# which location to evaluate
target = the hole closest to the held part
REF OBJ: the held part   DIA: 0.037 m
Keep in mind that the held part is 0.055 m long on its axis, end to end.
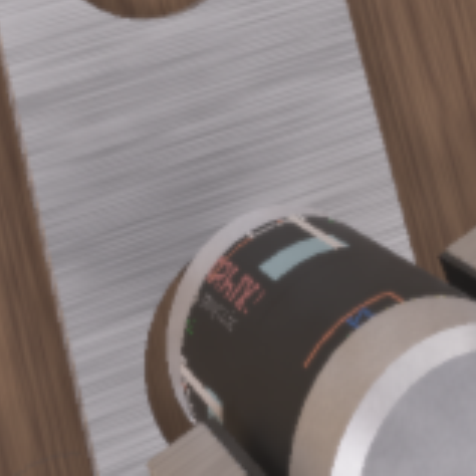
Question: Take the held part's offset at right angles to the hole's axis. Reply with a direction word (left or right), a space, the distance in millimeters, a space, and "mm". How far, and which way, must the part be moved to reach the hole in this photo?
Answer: right 7.6 mm

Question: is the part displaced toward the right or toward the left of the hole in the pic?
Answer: toward the left

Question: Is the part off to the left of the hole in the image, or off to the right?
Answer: It's off to the left.

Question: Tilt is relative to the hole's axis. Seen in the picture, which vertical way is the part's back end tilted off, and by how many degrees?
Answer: Down, 4°

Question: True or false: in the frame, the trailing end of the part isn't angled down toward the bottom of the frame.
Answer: False

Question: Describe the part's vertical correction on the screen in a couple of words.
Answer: Move it down

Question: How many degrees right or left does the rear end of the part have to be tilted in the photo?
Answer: 4° left.

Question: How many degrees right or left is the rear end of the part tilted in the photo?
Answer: 4° right.
